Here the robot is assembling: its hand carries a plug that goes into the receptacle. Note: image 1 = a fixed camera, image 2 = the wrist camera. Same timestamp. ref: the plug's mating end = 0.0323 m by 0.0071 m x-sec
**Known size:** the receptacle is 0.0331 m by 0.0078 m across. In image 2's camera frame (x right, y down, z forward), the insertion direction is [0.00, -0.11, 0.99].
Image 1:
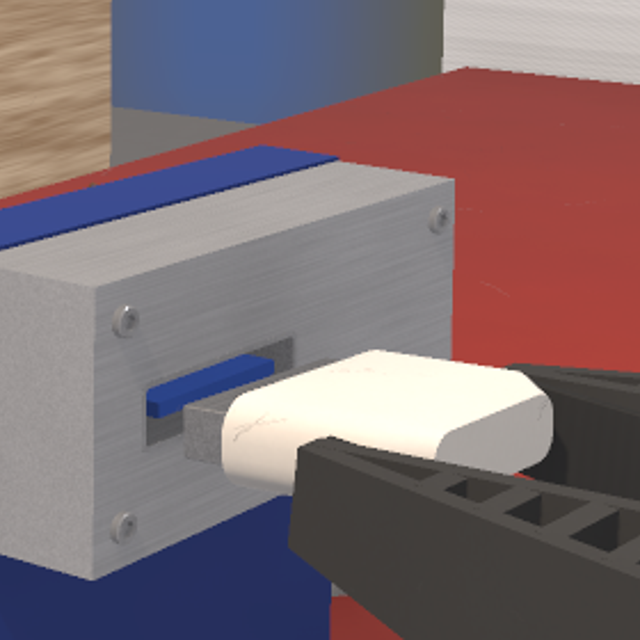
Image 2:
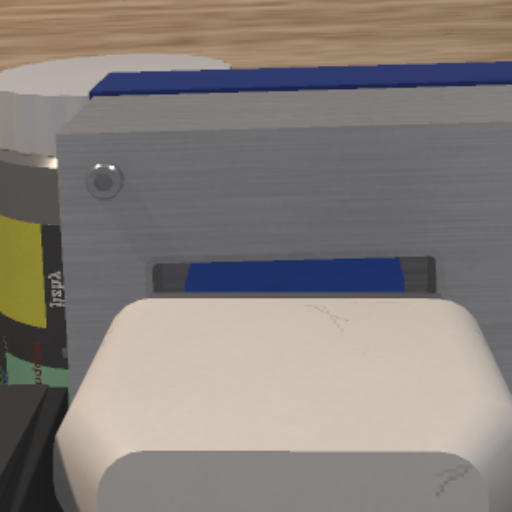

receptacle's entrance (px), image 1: (222, 389)
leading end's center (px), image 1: (257, 405)
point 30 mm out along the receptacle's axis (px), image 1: (408, 430)
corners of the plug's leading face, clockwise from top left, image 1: (182, 404), (325, 357), (325, 406), (182, 458)
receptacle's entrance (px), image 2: (294, 292)
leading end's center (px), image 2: (295, 322)
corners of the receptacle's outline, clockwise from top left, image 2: (152, 263), (435, 255), (436, 320), (155, 328)
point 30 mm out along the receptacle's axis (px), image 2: (294, 424)
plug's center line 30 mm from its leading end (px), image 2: (293, 458)
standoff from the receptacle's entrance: 5.8 mm
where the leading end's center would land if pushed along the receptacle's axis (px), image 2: (295, 302)
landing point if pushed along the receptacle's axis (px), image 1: (222, 398)
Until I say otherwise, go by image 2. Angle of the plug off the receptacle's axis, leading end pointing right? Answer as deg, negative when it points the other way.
0
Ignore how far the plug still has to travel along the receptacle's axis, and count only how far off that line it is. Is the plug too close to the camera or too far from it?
Too far
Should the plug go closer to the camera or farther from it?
Closer
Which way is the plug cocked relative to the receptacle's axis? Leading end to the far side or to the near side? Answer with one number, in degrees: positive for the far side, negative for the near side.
3
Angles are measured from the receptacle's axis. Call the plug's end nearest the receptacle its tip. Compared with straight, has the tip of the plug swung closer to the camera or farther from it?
farther
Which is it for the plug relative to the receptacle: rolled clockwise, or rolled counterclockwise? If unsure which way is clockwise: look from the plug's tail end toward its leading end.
clockwise
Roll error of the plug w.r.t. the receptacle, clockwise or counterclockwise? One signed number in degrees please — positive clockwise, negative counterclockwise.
2
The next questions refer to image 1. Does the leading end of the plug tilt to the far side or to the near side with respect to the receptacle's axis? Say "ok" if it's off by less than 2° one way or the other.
ok
